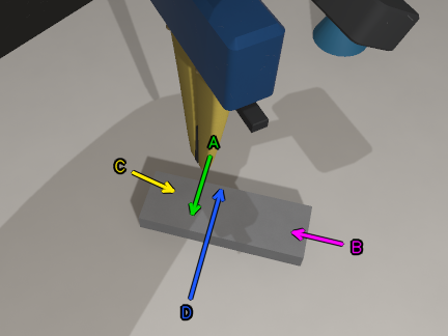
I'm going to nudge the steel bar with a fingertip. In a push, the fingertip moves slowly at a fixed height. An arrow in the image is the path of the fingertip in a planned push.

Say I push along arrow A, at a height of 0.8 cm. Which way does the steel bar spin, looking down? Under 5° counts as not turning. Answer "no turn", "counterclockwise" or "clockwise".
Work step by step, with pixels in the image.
The push goes from [210, 156] to [192, 213].
In the image, it goes mostly down.
The center of mass is at [225, 216].
The push's line passes left of the center of mass.
Pushing down, left of the center of mass, turns it counterclockwise.
Answer: counterclockwise
